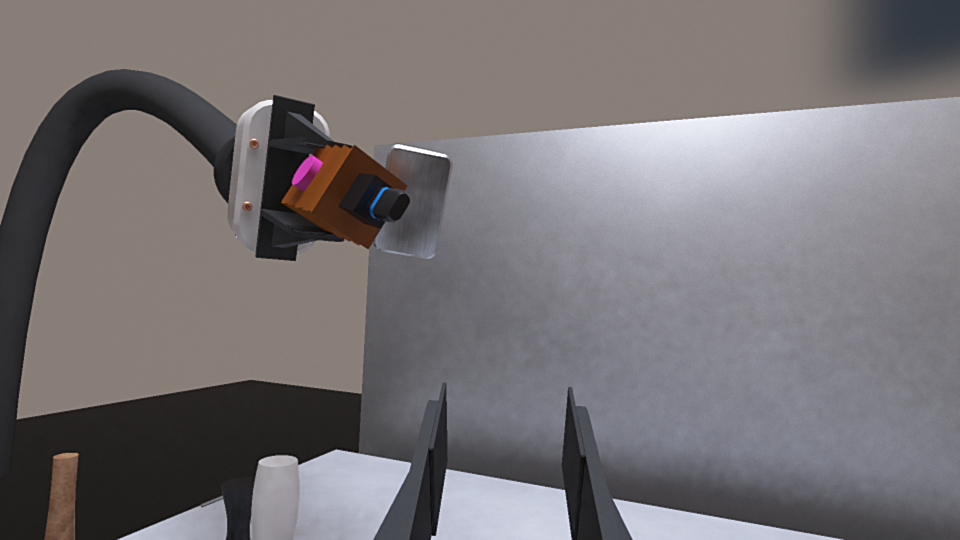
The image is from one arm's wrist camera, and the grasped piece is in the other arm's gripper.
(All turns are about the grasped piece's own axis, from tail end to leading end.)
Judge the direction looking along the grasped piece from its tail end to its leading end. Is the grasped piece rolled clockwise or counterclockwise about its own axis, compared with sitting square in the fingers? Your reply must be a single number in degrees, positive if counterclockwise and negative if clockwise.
+25

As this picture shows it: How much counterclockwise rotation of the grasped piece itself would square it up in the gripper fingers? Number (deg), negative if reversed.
+25
